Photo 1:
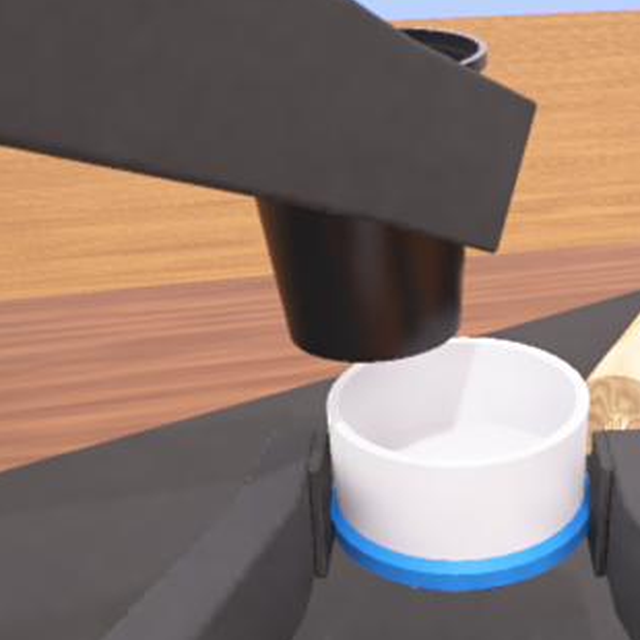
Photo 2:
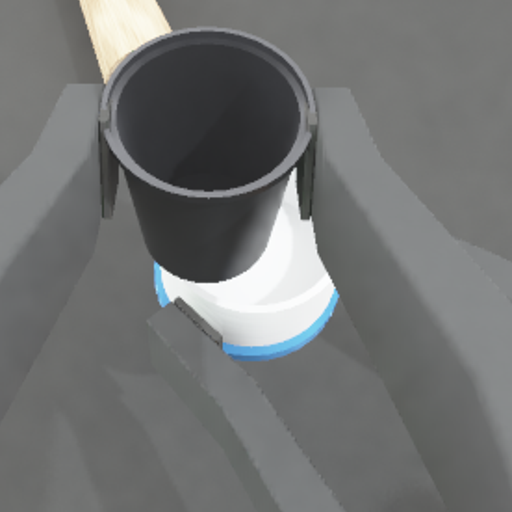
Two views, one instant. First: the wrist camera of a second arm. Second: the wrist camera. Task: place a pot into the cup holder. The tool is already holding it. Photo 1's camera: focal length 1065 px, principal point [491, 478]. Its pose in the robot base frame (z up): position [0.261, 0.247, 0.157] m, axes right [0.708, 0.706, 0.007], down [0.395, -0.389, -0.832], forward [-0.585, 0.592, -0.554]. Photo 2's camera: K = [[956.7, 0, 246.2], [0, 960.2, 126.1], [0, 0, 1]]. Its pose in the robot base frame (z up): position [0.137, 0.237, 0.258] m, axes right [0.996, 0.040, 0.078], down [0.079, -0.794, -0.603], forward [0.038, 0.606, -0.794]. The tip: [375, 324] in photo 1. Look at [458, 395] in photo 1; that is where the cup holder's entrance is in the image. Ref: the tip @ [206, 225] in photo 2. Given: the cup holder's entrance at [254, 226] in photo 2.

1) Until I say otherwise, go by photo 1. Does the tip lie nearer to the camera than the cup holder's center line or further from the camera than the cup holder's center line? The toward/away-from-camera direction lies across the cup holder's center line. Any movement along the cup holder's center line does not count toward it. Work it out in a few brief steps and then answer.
Photo 1: tip at [375, 324], cup holder at [458, 395]
Photo 2: tip at [206, 225], cup holder at [254, 226]
Let g be the gap along the axis, d the offset away from photo 1's camera, and s the offset to the right in photo 1
s ≈ -12.7 mm
In photo 1 it looks 11.6 mm out along the axis: 0.87 g + 0.49 d + 0.02 s = 11.6
In photo 2 it looks -10.0 mm across the axis (right is positive): -0.81 d + 0.58 s = -10.0
Solving: g = 11.8 mm, d = 3.3 mm
So: Further
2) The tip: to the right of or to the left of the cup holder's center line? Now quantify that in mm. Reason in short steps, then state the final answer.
Tip at [375, 324], cup holder at [458, 395]
Gap along the axis ≈ 11.8 mm
Pushed straight in, it lands at [380, 389]
Its miss has a component of 77.0 px to the left
Scale that way ≈ 6.07 px/mm
Offset = 77.0 / 6.07 = 12.7 mm
So: Left, 12.7 mm
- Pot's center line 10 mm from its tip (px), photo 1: [370, 265]
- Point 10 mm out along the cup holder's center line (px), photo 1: [456, 340]
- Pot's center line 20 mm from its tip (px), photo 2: [207, 173]
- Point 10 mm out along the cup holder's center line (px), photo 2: [257, 203]
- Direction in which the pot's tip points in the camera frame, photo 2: [-0.04, 0.59, 0.80]
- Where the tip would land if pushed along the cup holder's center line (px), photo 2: [205, 252]
